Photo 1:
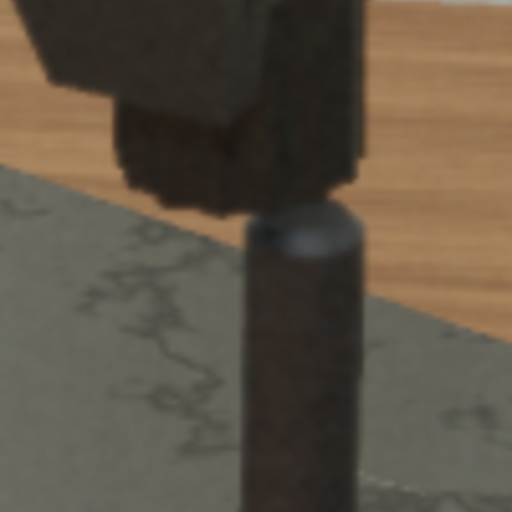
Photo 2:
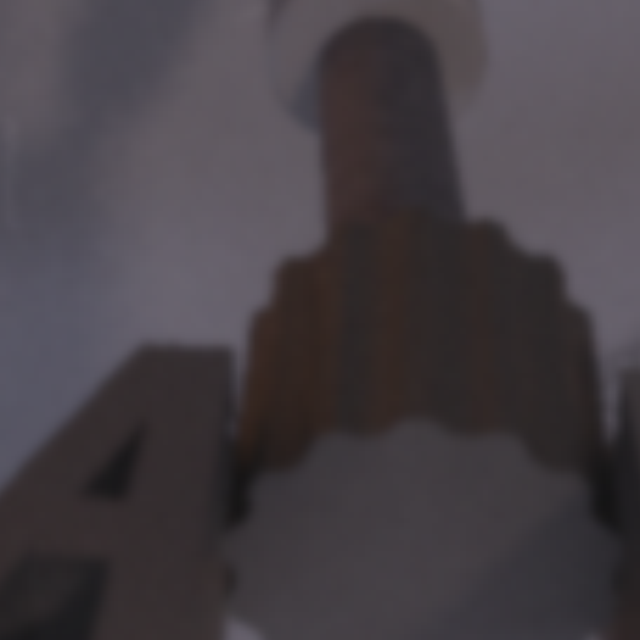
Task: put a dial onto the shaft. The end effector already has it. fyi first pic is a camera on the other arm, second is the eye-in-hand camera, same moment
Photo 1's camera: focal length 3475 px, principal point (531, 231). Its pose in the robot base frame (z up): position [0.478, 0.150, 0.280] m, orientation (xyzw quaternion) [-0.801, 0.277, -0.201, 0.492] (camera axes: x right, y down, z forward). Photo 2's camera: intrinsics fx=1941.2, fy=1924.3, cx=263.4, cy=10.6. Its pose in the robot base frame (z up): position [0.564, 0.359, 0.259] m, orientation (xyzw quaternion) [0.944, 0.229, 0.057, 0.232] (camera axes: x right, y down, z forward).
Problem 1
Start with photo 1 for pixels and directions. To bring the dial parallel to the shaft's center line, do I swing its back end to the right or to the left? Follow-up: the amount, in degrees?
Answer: Right, 2°
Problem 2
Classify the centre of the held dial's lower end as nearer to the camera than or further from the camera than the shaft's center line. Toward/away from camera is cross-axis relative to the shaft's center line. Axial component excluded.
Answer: Further
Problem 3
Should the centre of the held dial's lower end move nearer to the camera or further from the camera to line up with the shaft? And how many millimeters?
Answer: Nearer, 2.0 mm
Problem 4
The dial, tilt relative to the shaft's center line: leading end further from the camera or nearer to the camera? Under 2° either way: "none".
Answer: Further
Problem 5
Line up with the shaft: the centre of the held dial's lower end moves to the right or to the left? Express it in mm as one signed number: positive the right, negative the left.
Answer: 4.2
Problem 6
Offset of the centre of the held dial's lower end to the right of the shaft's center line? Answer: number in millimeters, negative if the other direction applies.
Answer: -4.2
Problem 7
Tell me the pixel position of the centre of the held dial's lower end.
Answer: (240, 158)
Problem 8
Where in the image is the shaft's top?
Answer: (305, 214)
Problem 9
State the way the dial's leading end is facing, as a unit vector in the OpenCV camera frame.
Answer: [-0.02, 0.87, 0.49]
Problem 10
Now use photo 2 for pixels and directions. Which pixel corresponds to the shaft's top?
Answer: (414, 390)
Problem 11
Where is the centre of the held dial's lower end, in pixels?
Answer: (420, 351)
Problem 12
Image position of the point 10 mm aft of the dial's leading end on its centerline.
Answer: (421, 499)
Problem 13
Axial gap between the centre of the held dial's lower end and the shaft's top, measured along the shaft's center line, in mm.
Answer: 2.9 mm
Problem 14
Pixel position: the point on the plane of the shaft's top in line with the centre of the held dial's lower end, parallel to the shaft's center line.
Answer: (416, 312)
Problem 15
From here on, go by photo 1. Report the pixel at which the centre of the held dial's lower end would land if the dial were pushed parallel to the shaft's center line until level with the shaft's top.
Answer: (239, 199)
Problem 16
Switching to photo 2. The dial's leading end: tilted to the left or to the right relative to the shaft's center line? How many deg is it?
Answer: Right, 4°
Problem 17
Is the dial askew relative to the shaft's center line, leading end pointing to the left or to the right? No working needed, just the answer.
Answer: Right
